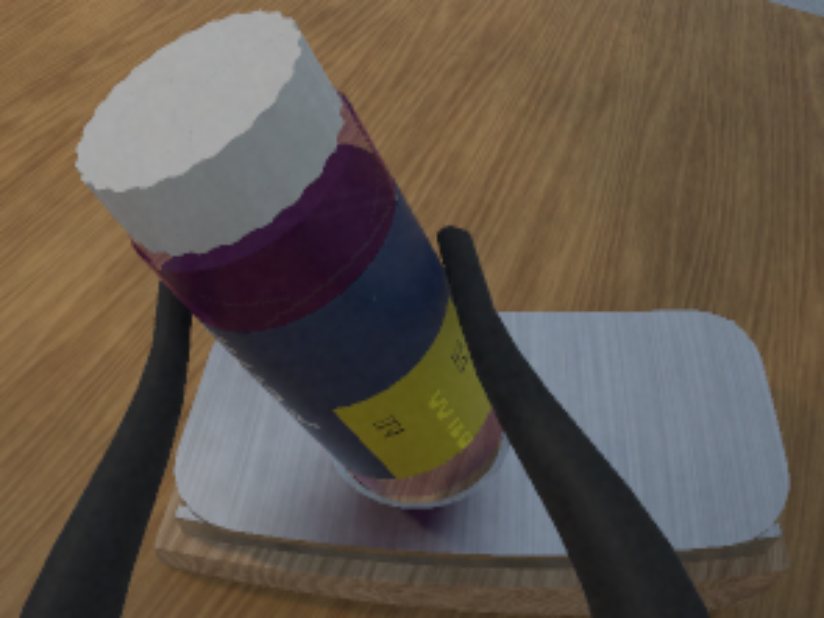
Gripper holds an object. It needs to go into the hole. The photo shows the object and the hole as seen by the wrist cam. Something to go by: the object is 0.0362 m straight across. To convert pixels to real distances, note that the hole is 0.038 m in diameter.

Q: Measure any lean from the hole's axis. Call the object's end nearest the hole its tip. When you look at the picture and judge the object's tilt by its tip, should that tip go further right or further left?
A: The tip should go further left.
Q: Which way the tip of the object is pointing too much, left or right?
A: It points too much to the right.
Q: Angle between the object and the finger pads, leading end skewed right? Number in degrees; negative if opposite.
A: +22
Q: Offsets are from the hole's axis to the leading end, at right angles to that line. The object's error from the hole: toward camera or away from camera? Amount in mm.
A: Toward camera, 7.9 mm.
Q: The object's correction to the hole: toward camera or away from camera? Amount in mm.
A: Away from camera, 7.9 mm.
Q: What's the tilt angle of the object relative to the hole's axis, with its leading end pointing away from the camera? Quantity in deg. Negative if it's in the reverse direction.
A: +5
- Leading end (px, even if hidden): (425, 420)
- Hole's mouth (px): (419, 426)
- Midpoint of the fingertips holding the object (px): (315, 251)
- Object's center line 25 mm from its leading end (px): (379, 360)
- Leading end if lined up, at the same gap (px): (421, 388)
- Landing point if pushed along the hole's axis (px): (422, 456)
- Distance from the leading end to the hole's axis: 7.9 mm
